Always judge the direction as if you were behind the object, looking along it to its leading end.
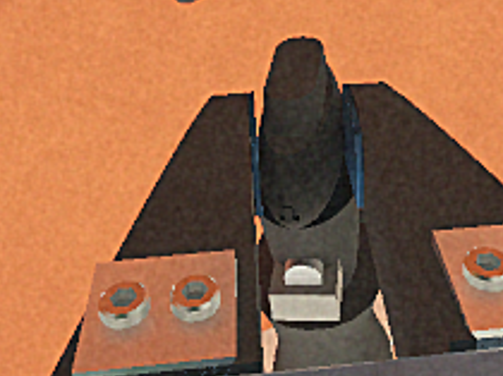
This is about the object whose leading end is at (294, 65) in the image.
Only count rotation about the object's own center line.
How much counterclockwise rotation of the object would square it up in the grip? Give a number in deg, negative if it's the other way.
-12
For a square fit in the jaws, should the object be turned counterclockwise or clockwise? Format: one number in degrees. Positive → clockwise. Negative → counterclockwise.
+12
